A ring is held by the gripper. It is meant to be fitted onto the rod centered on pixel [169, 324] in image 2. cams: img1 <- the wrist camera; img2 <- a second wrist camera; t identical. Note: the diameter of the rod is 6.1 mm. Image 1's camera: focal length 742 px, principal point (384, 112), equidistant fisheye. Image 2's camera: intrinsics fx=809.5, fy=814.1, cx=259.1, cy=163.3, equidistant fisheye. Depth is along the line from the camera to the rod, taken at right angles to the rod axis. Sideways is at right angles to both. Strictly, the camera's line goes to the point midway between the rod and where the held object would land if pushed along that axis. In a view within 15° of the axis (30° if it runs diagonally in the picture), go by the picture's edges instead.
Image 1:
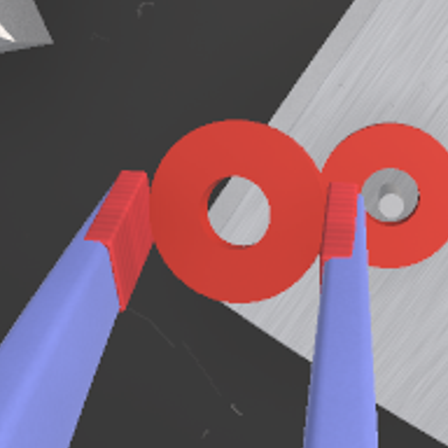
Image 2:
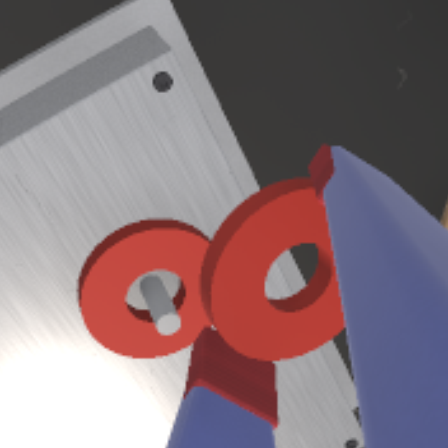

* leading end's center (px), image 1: (241, 210)
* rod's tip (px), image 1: (391, 205)
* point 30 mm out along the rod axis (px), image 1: (394, 232)
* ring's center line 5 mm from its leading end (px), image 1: (234, 212)
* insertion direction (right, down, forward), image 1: [-0.02, -0.05, 1.00]
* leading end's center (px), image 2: (286, 265)
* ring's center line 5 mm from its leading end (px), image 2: (297, 276)
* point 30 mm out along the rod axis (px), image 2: (206, 404)
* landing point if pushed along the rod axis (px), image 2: (247, 213)
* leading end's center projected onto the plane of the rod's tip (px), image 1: (257, 192)

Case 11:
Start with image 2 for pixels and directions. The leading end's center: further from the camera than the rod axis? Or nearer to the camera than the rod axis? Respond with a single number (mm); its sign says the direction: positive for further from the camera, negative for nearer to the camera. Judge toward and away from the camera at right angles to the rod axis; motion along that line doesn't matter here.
-16.1

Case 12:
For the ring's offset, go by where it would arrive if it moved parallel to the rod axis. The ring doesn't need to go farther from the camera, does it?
Yes, it does.

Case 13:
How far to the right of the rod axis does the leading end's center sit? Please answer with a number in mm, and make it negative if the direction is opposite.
28.8

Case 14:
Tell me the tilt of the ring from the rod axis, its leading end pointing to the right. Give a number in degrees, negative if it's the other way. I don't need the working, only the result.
-7

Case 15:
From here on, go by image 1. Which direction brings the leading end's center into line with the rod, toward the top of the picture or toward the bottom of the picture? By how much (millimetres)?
down, 3.2 mm

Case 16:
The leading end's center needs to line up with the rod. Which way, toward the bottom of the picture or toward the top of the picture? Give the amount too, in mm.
down, 3.2 mm
